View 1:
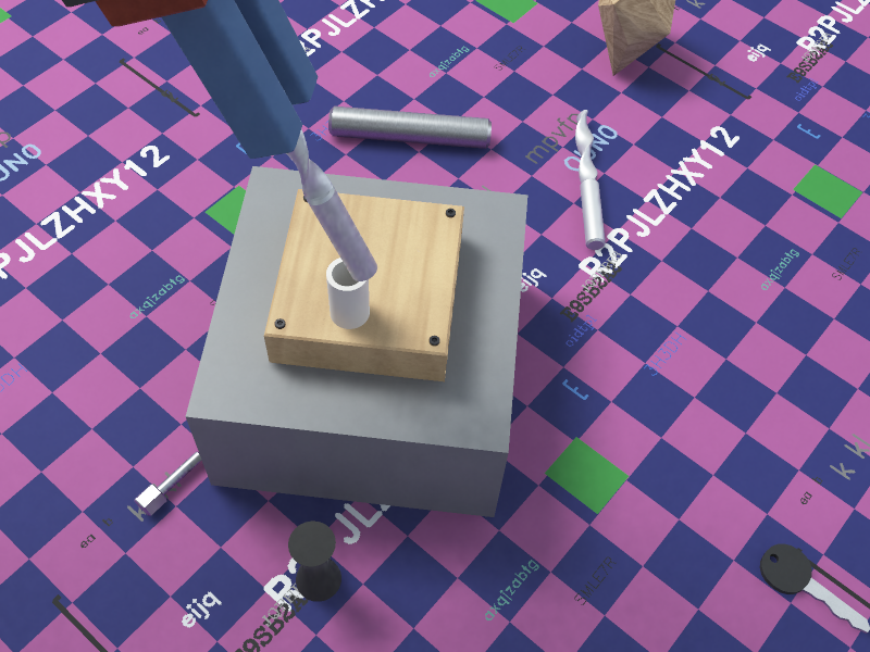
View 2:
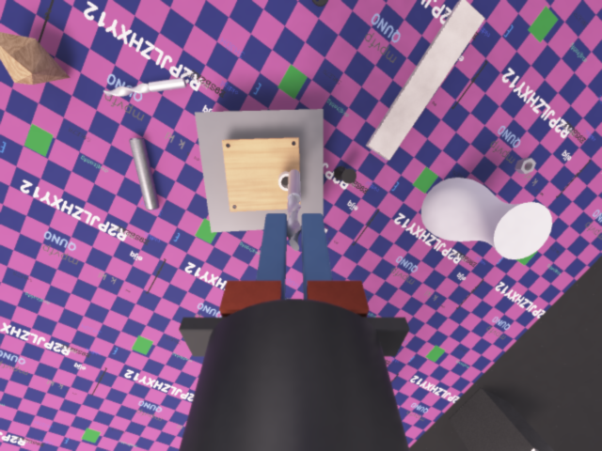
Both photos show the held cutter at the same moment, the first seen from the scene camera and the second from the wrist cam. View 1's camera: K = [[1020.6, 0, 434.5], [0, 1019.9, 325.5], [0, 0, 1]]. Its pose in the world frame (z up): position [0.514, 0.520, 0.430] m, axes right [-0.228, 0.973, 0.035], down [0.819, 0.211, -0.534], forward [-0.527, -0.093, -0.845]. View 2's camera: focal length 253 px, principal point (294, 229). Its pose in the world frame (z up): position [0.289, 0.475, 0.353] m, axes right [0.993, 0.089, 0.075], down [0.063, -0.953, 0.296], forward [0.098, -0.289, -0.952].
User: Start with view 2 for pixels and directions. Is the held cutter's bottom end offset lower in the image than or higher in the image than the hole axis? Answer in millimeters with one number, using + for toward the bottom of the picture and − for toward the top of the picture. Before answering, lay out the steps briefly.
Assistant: Leading end at (294, 174), hole at (287, 182)
Gap along the axis ≈ 10.7 mm
Pushed straight in, it lands at (293, 173)
Its miss has a component of 9.0 px toward the top of the picture
Scale that way ≈ 1.1 px/mm
Offset = 9.0 / 1.1 = 8.2 mm
So: -8.2

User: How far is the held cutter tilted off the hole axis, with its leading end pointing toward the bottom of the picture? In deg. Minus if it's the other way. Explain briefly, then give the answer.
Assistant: Leading end at (294, 174)
50 mm back along its center line: (294, 205)
If it were straight, that would be at (299, 180)
The difference has a component of 25.6 px toward the bottom of the picture
At about 1.4 px/mm, that's 25.6 / 1.4 = 18.3 mm
Its rear end leans asin(18.3 / 50) = 21° that way, so its leading end points toward the top of the picture
So: -21

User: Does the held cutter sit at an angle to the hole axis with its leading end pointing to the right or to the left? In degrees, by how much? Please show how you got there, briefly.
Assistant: Leading end at (294, 174)
50 mm back along its center line: (294, 205)
If it were straight, that would be at (299, 180)
The difference has a component of 4.9 px to the left
At about 1.4 px/mm, that's 4.9 / 1.4 = 3.5 mm
Its rear end leans asin(3.5 / 50) = 4° that way, so its leading end points to the right
So: Right, 4 deg
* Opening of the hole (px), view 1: (347, 273)
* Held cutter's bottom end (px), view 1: (365, 272)
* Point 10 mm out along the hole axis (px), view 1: (346, 257)
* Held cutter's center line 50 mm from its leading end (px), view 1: (309, 174)
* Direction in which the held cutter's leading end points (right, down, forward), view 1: [0.32, 0.60, 0.73]
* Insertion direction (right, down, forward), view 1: [-0.03, 0.53, 0.84]
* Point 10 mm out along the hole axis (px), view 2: (287, 183)
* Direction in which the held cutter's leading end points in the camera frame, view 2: [0.00, -0.63, 0.78]
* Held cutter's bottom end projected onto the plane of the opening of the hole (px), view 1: (366, 289)

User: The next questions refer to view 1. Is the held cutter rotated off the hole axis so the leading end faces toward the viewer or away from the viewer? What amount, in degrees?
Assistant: Toward, 9 deg

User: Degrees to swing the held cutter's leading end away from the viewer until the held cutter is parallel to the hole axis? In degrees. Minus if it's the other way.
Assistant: 9

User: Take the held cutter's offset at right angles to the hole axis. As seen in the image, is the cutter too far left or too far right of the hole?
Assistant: Too far right

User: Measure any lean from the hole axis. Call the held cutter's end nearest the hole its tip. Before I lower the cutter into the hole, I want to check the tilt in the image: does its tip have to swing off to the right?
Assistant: No

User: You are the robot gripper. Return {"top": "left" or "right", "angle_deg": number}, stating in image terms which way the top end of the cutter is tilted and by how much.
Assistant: {"top": "left", "angle_deg": 20}

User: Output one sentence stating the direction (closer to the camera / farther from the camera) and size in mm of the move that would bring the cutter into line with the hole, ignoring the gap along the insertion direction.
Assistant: Move it 7.5 mm farther from the camera.

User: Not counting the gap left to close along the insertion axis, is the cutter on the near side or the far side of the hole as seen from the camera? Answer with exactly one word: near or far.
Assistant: near
